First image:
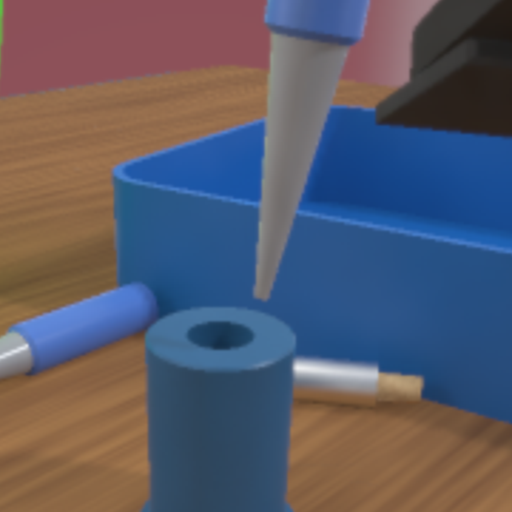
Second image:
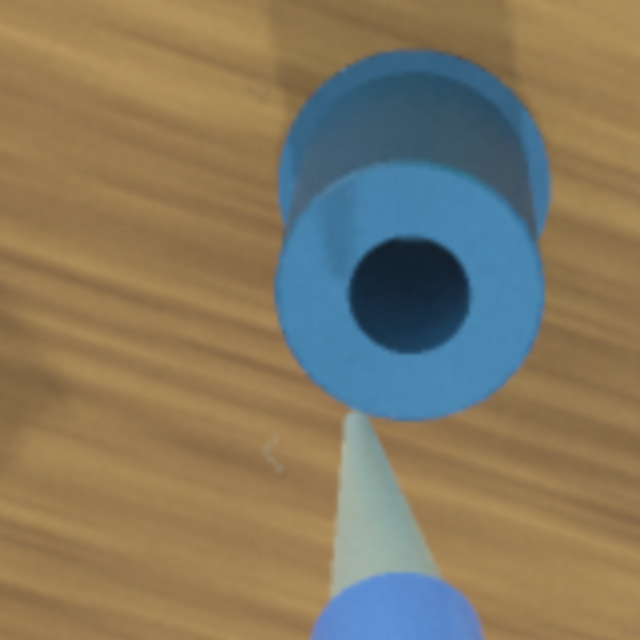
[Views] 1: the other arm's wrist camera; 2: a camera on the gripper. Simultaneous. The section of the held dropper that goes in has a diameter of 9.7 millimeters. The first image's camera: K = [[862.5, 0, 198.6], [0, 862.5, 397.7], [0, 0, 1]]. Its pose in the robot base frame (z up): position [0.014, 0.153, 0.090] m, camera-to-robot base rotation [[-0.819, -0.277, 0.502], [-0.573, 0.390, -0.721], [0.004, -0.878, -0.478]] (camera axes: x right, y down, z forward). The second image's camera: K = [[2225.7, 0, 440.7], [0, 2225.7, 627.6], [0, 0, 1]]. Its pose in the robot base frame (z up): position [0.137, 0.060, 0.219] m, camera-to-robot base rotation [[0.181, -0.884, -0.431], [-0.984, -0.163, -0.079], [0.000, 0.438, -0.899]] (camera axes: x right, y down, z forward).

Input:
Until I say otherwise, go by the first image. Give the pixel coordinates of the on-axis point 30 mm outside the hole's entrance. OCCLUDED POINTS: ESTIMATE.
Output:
(223, 133)
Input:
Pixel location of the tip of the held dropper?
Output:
(261, 297)
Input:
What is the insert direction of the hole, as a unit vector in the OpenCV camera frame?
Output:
[0.00, 0.88, 0.48]
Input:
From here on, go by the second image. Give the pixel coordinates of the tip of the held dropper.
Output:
(356, 421)
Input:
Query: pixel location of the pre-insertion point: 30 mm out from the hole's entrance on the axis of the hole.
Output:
(404, 420)
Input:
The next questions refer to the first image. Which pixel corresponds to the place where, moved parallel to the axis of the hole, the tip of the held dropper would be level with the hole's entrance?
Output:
(259, 355)
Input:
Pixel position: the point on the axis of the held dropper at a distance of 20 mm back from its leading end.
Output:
(289, 152)
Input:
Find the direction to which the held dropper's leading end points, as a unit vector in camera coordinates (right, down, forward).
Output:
[-0.15, 0.89, 0.42]
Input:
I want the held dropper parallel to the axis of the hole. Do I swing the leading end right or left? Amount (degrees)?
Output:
8.3° right
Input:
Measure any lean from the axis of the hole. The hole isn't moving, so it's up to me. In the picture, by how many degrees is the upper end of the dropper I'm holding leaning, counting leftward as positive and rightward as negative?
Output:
-8.3°
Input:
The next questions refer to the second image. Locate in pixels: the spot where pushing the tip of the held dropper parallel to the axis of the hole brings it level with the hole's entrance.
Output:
(359, 384)
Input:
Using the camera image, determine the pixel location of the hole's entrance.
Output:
(409, 295)
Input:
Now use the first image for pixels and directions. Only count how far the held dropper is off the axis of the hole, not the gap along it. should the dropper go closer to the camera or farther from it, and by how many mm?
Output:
farther from the camera, 7.0 mm
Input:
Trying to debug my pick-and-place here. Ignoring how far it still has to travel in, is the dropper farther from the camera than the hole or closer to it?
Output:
Closer
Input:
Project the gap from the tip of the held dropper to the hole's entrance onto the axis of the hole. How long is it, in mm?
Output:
9.1 mm
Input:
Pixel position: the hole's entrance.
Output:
(220, 335)
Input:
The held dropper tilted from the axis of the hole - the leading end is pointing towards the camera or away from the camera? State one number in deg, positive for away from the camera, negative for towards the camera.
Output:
-3.8
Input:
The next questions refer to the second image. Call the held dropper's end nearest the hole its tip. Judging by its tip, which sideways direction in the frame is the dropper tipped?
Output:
Left
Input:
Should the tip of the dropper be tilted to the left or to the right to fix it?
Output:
The tip should be tilted to the right.
